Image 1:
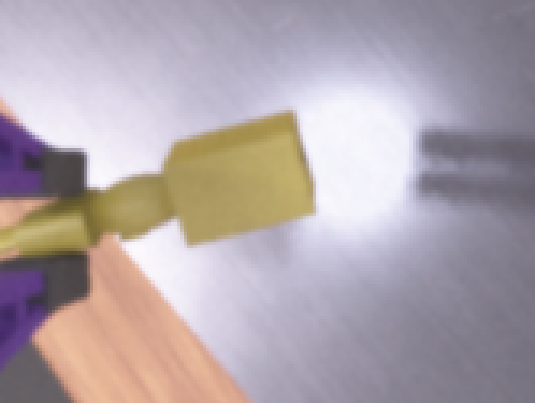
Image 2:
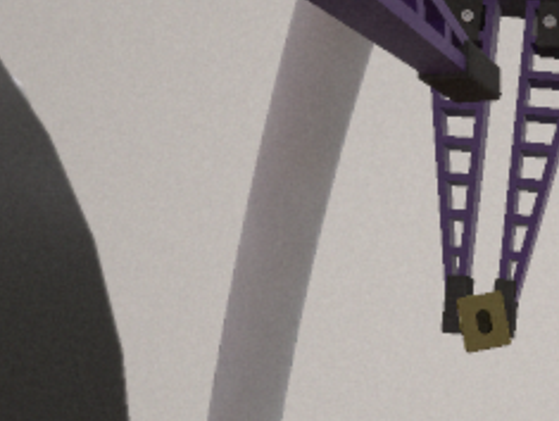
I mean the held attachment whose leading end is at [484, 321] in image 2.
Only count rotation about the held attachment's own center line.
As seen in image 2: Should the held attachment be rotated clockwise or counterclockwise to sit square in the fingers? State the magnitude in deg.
17° clockwise

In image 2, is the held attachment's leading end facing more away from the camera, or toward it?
toward
